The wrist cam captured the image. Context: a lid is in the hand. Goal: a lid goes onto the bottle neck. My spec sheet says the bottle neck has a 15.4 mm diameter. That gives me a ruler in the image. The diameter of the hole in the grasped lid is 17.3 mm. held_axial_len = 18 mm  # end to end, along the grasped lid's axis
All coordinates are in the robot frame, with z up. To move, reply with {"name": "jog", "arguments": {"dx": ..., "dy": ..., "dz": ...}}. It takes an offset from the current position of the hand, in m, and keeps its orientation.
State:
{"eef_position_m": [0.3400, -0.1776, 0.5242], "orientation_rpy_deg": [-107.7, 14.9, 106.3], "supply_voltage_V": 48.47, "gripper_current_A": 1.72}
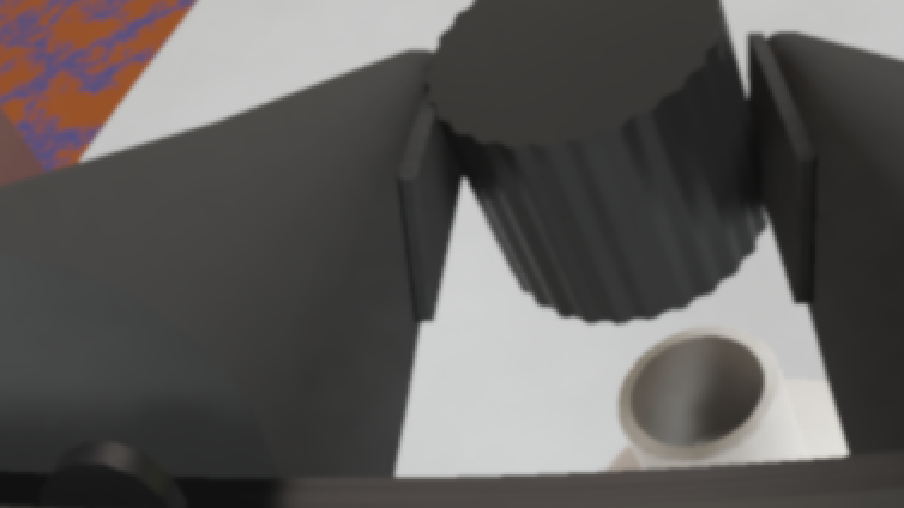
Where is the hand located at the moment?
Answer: [0.3400, -0.1776, 0.5242]
